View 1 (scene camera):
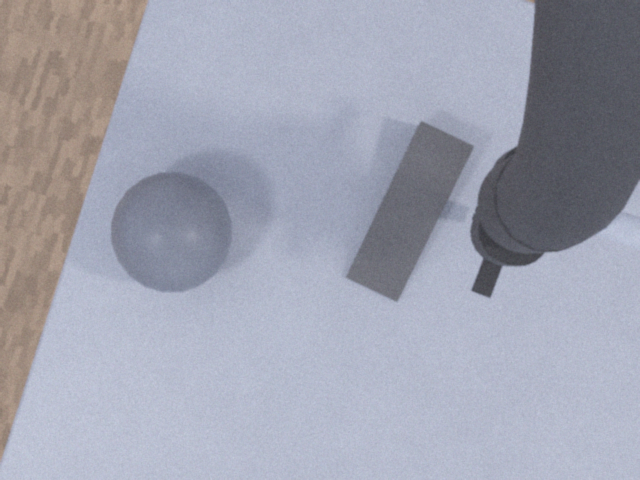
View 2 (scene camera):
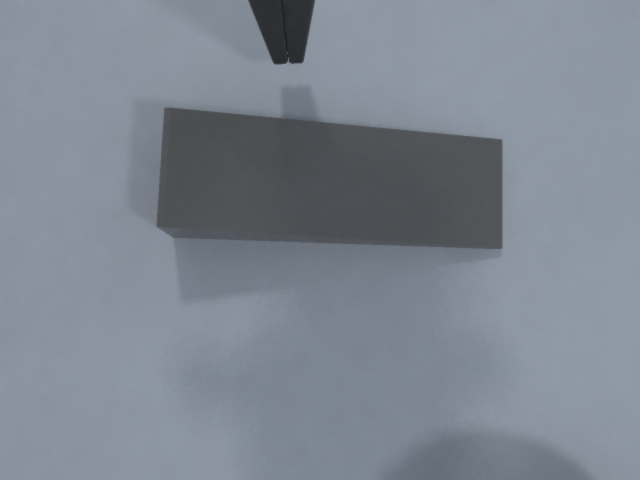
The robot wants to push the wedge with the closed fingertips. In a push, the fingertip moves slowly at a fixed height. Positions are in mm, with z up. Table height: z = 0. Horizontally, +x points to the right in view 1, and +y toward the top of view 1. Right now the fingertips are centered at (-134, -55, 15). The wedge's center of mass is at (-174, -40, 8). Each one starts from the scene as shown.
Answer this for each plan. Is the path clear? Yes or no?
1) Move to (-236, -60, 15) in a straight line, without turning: No
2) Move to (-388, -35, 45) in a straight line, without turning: No
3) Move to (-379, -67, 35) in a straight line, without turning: No
